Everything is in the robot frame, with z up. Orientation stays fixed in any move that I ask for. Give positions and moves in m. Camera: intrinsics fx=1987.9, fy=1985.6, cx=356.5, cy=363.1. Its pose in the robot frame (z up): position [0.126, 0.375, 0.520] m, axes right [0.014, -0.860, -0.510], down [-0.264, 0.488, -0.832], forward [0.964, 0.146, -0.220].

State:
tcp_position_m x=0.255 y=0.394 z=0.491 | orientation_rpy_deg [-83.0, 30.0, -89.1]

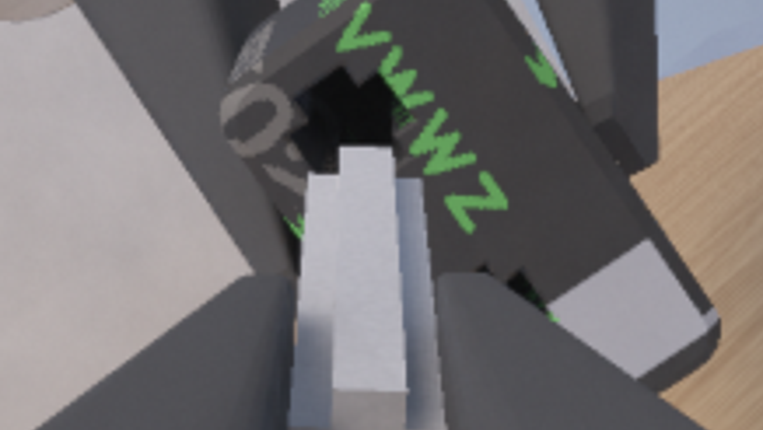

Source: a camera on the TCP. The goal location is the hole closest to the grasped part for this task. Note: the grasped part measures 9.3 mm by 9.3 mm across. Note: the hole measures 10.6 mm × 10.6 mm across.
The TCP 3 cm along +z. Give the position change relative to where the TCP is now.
x=0.000 y=0.000 z=0.030
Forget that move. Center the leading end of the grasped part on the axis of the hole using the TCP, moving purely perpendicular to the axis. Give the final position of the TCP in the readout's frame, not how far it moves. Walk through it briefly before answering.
Now at x=0.255 y=0.394 z=0.491
Move by x=0.000 y=0.000 z=0.002
x: 0.255 + 0.000 = 0.255
y: 0.394 + 0.000 = 0.394
z: 0.491 + 0.002 = 0.493
Answer: x=0.255 y=0.394 z=0.493
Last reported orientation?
[-83.0, 30.0, -89.1]
